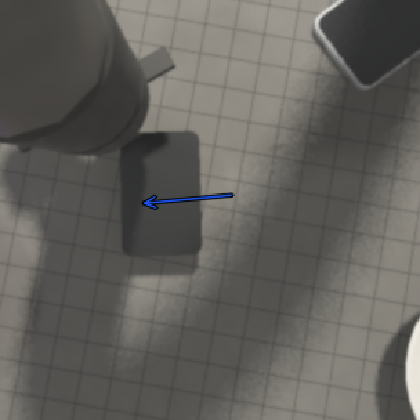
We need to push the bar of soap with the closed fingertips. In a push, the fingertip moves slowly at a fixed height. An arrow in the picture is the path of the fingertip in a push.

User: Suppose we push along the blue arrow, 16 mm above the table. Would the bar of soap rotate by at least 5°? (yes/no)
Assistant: yes
